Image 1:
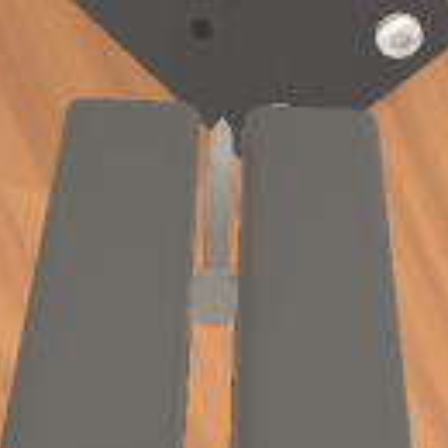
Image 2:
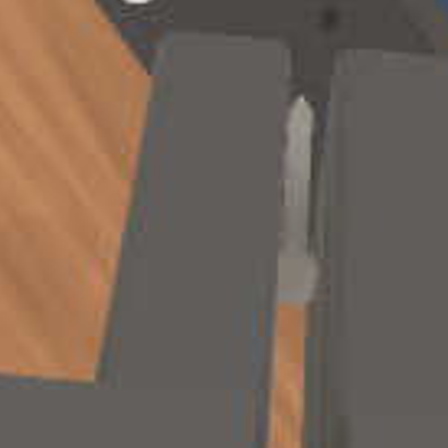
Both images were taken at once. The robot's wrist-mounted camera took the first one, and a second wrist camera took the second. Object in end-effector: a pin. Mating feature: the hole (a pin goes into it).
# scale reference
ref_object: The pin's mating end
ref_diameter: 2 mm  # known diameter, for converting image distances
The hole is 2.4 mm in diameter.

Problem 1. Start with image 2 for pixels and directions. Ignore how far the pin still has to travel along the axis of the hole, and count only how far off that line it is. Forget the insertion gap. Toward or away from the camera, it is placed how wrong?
Too far away from the camera
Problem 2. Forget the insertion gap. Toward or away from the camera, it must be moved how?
Toward the camera
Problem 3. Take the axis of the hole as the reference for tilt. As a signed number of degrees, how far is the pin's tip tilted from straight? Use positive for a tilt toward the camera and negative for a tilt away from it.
+3°
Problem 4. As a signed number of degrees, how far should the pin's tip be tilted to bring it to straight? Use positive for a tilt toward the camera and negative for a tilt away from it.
-3°
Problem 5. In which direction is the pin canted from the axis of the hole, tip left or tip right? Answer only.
left
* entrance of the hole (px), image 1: [201, 29]
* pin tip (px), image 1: [222, 119]
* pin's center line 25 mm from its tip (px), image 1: [214, 289]
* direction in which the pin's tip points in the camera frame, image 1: [0.00, -0.33, 0.94]
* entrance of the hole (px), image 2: [328, 21]
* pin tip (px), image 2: [301, 96]
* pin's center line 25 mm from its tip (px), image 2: [293, 269]
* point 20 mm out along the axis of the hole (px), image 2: [293, 111]
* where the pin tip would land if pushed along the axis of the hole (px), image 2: [327, 27]
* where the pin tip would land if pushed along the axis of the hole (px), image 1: [201, 23]
